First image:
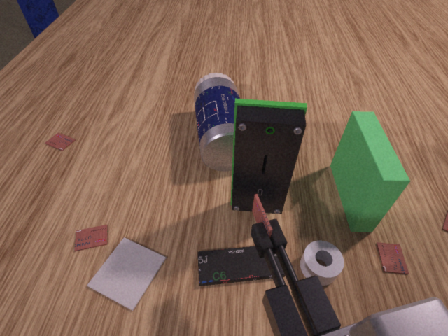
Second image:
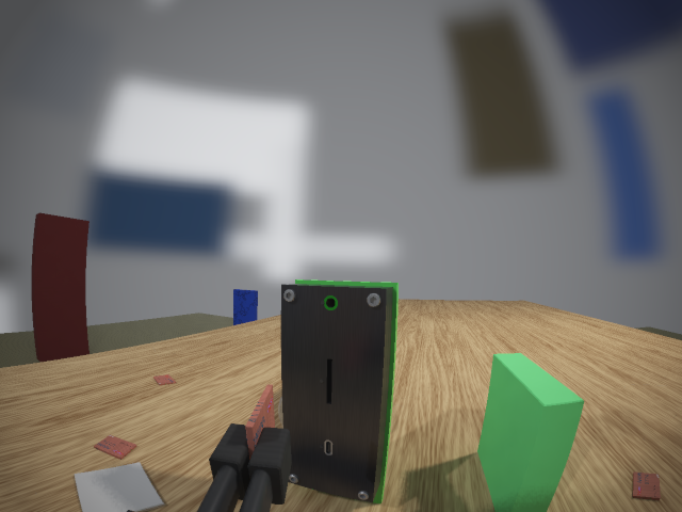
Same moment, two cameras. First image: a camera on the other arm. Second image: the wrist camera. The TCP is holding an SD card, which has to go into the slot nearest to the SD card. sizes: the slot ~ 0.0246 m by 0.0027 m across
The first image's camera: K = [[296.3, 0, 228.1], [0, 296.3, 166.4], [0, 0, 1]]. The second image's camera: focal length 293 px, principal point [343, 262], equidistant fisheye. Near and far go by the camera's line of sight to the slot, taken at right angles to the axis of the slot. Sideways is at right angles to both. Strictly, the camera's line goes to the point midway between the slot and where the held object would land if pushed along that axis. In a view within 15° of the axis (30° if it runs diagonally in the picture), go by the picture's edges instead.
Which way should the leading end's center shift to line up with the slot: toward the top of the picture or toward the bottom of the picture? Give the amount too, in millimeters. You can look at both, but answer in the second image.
down, 5.5 mm
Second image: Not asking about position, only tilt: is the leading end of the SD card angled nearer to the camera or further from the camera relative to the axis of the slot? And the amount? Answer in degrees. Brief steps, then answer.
Leading end at [271, 412]
10 mm back along its center line: [266, 424]
If it were straight, that would be at [257, 422]
The difference has a component of 4.6 px nearer to the camera
At about 1.92 px/mm, that's 4.6 / 1.92 = 2.4 mm
Its rear end leans asin(2.4 / 10) = 14° that way, so its leading end points further from the camera
So: further, 14°
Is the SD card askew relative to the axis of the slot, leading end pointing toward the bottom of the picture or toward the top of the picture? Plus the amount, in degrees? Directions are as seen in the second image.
up, 16°
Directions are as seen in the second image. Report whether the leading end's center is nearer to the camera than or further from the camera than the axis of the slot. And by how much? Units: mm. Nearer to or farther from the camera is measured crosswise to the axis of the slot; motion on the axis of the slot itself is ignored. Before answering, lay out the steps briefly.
The second image: leading end at [271, 412], slot at [329, 382]
The first image: leading end at [254, 202], slot at [264, 164]
Let g be the gap along the axis, d the offset away from the second image's camera, and s the offset downward in the second image
s ≈ -5.5 mm
In the second image it looks 25.0 mm out along the axis: 0.49 g + 0.87 d + 0.03 s = 25.0
In the first image it looks 30.2 mm out along the axis: 0.73 g + 0.43 d + 0.53 s = 30.2
Solving: g = 42.4 mm, d = 5.1 mm
So: further, 5.1 mm
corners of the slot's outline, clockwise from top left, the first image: [264, 155], [267, 155], [264, 174], [261, 173]
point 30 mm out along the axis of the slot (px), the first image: [264, 191]
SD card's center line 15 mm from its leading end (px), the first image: [261, 218]
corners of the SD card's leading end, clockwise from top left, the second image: [267, 384], [272, 384], [275, 437], [270, 436]
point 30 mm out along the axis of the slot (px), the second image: [303, 405]
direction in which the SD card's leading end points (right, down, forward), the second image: [-0.05, 0.02, 1.00]
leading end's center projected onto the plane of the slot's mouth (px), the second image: [314, 379]
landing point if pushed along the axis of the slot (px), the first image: [255, 164]
